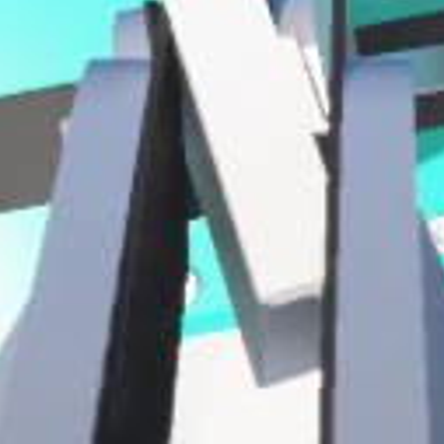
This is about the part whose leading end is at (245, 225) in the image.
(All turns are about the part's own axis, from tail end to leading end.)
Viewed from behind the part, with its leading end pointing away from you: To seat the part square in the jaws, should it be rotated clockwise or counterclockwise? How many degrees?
20 degrees clockwise
